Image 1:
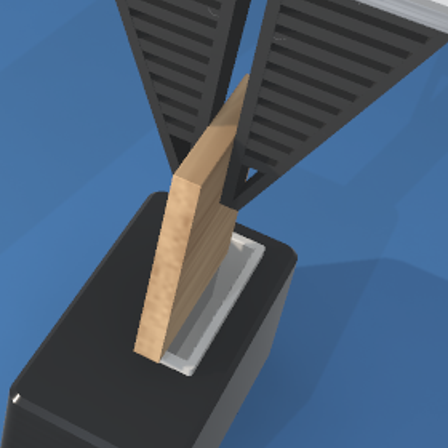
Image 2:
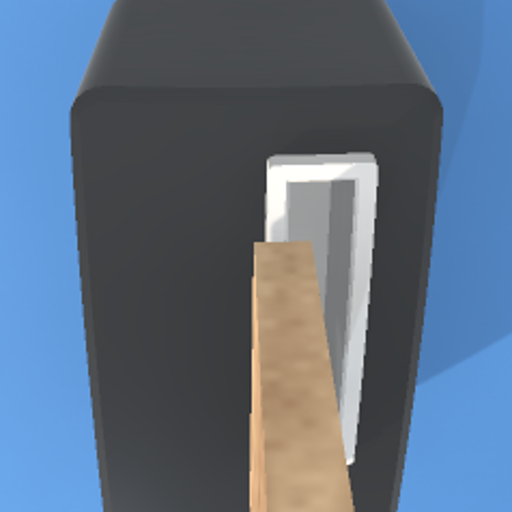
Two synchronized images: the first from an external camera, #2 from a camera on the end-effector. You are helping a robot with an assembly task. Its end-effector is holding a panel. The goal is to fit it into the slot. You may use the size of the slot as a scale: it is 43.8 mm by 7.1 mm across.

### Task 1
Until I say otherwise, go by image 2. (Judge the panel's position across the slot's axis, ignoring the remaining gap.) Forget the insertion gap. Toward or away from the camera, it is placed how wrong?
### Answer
Too far away from the camera

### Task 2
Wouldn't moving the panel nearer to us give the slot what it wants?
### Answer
Yes

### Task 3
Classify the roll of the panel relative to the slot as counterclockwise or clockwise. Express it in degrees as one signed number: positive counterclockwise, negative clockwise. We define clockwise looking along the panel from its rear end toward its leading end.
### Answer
0

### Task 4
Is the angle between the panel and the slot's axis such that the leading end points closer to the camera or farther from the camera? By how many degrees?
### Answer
0°

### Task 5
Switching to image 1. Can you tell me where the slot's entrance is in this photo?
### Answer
[208, 294]

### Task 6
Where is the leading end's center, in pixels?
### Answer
[182, 300]

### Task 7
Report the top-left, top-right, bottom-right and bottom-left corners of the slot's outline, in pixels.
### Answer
[227, 236], [254, 248], [186, 359], [158, 345]

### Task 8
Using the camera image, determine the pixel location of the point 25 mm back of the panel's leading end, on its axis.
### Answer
[200, 224]

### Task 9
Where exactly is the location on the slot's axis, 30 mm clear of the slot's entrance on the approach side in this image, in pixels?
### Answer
[231, 203]

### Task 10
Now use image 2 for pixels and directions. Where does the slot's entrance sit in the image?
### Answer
[315, 335]

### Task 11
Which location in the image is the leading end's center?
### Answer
[278, 380]

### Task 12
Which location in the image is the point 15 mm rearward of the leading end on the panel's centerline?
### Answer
[284, 465]

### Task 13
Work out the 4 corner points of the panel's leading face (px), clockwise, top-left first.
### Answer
[253, 241], [311, 240], [298, 489], [249, 491]

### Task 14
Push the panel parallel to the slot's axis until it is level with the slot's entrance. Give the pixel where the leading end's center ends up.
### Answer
[277, 375]

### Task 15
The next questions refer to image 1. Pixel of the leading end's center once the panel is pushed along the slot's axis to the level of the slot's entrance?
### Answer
[181, 303]

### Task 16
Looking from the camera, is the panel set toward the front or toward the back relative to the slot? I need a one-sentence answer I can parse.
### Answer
It is set toward the front.

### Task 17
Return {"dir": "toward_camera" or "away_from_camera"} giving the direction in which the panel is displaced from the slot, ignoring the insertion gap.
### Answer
{"dir": "toward_camera"}
